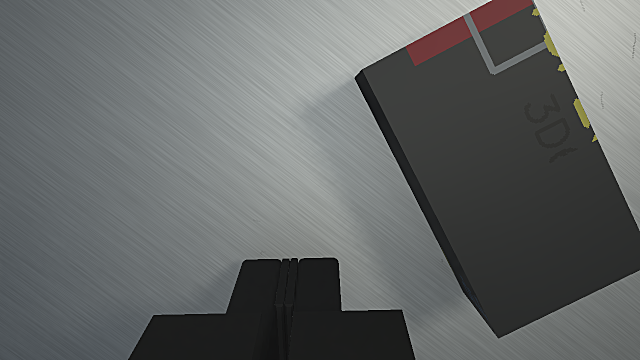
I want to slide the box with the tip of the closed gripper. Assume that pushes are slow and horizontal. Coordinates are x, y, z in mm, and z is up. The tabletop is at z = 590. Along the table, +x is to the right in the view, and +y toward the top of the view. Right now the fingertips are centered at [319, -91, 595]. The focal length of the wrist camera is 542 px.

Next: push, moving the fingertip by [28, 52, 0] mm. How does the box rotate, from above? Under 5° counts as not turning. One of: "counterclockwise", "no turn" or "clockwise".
clockwise

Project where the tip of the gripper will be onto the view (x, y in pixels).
[403, 85]

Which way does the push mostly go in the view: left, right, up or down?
up

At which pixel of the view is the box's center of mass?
[489, 161]

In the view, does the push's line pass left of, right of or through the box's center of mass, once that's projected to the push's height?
Left of it
